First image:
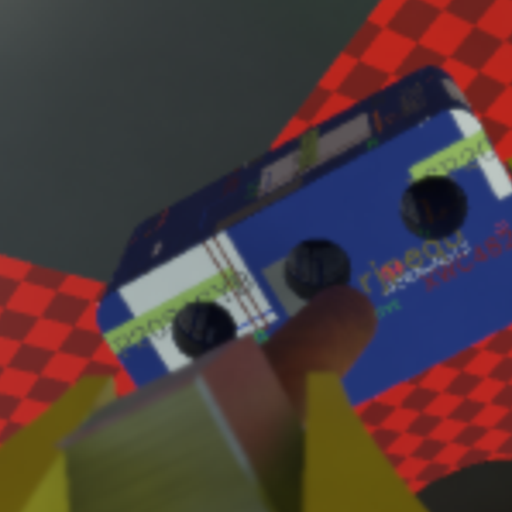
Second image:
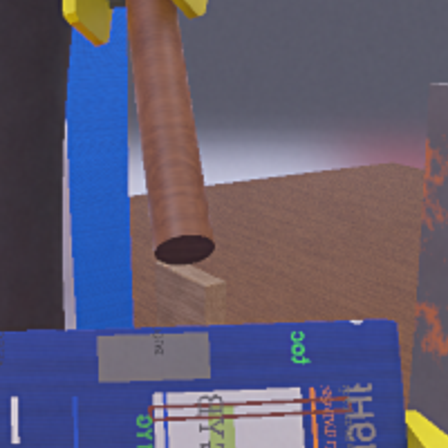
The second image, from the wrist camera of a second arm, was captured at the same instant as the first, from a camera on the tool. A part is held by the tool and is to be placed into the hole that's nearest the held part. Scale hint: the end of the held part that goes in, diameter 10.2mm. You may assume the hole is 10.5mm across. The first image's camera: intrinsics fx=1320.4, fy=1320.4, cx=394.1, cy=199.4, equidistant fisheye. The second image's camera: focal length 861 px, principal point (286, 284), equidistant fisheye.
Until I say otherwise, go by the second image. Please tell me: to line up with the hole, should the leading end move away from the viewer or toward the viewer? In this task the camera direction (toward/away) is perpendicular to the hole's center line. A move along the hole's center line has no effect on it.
away

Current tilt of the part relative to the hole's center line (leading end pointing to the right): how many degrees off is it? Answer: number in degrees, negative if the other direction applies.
+5.7

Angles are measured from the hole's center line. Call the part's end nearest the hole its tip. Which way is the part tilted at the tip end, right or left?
Right

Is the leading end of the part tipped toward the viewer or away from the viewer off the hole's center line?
toward
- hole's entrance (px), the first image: (317, 270)
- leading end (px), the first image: (341, 320)
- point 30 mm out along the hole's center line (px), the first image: (317, 340)
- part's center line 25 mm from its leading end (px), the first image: (306, 357)
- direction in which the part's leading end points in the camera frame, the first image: [0.14, -0.10, 0.99]
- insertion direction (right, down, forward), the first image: [-0.06, -0.26, 0.96]
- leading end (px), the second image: (184, 250)
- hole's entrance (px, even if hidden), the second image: (176, 352)
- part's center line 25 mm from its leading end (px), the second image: (167, 131)
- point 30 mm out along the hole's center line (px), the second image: (170, 182)
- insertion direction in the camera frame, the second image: [0.06, 0.97, -0.23]
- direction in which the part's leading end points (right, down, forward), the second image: [0.18, 0.88, -0.43]
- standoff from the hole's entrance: 16.5 mm
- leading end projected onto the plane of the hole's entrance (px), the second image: (188, 349)
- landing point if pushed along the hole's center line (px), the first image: (339, 283)

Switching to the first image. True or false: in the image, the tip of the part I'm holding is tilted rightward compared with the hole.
True

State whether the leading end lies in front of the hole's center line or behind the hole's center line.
behind

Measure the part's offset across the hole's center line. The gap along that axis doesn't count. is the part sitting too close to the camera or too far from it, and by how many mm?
too far from the camera, 2.1 mm
